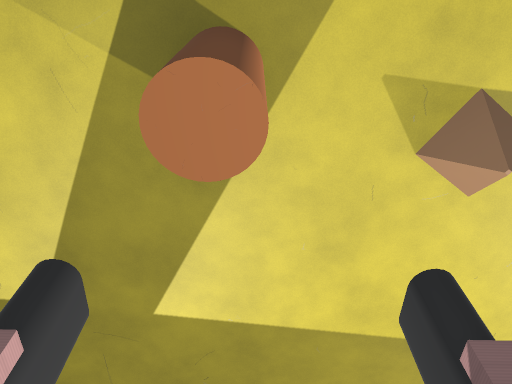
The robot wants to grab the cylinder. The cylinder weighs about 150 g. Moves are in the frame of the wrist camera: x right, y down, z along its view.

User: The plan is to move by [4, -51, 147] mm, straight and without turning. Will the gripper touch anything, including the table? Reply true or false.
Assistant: true
